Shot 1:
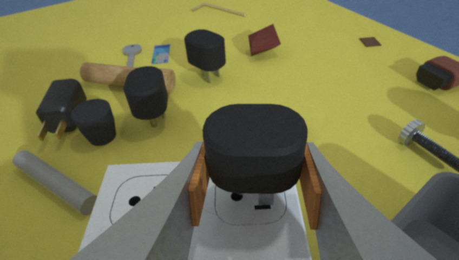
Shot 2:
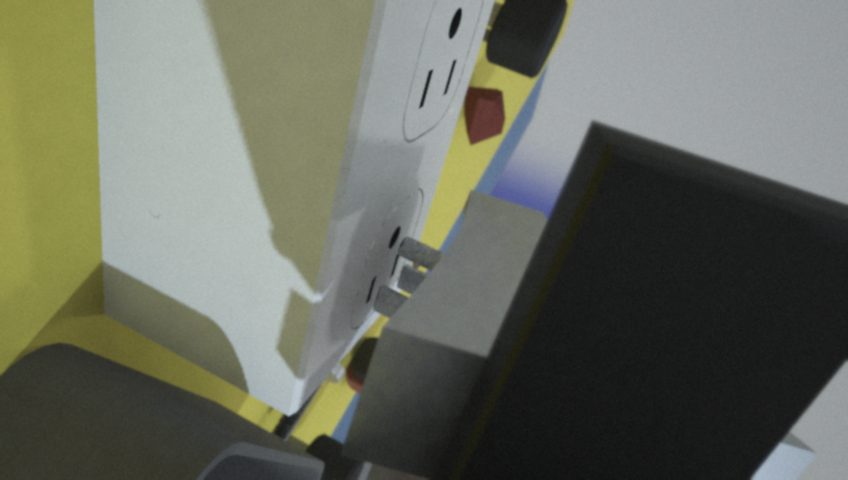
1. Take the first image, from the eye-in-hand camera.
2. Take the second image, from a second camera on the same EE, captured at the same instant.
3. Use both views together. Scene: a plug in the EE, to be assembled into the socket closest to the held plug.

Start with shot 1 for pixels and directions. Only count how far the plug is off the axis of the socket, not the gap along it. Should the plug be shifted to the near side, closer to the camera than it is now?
Yes

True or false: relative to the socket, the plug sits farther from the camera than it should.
True

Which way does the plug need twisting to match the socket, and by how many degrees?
Counterclockwise, 5°

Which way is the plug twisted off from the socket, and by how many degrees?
Clockwise, 5°

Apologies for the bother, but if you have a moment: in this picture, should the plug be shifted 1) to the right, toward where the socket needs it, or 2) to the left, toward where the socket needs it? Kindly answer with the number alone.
2
